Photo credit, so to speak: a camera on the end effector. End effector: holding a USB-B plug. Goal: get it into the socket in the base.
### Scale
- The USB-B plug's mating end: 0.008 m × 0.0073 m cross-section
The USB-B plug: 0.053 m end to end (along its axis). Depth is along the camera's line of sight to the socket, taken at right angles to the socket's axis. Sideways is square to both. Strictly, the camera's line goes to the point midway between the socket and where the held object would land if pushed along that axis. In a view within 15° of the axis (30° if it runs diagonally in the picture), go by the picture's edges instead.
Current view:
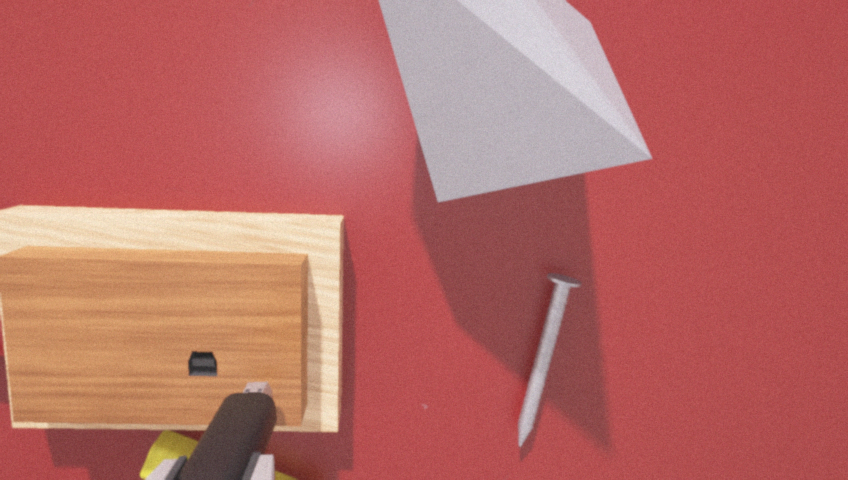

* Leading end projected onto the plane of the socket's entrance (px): [263, 383]

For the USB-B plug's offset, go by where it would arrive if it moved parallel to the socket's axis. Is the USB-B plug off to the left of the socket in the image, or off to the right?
It's off to the right.

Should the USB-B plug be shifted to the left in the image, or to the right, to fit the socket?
It should be shifted to the left.

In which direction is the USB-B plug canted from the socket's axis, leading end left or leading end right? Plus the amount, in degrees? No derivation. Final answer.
0°
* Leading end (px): [259, 393]
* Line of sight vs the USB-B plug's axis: 28°

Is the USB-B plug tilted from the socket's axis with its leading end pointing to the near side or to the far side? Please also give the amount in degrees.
0°
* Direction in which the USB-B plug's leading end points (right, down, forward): [-0.05, -0.20, 0.98]

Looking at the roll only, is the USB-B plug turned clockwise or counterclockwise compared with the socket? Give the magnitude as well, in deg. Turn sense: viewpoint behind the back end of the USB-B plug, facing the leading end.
4° counterclockwise

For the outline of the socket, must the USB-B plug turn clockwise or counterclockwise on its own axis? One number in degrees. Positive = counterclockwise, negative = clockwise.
-4
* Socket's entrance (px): [202, 363]
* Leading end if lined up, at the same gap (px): [195, 373]
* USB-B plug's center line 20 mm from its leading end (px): [242, 427]
